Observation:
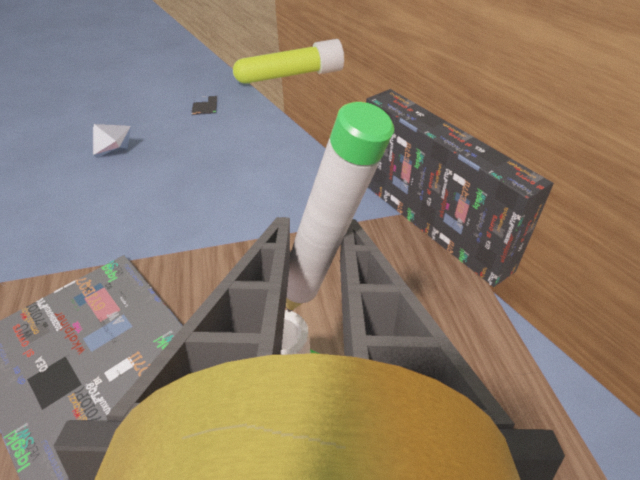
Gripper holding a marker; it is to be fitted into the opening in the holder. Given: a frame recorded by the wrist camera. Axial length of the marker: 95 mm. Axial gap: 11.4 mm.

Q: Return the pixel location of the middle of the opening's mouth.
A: [280, 332]
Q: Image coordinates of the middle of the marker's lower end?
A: [289, 311]
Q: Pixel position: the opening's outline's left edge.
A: [262, 335]
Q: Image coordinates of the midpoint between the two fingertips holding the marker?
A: [315, 239]
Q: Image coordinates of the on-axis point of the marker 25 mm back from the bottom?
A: [303, 276]
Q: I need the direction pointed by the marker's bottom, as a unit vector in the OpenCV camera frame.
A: [-0.25, 0.59, 0.77]
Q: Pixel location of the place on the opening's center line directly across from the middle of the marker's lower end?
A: [277, 316]
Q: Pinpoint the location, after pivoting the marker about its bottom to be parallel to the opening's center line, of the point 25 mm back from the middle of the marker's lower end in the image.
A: [284, 269]
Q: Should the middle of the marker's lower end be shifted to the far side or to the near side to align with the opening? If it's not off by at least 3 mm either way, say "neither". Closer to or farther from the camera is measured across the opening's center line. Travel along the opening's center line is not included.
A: neither
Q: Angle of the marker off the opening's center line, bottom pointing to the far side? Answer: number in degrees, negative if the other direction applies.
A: 9
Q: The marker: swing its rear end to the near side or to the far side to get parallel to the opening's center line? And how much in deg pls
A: 9 degrees to the far side
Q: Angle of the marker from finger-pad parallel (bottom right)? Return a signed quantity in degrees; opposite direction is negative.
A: -13
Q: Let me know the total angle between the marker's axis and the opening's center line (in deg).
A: 17
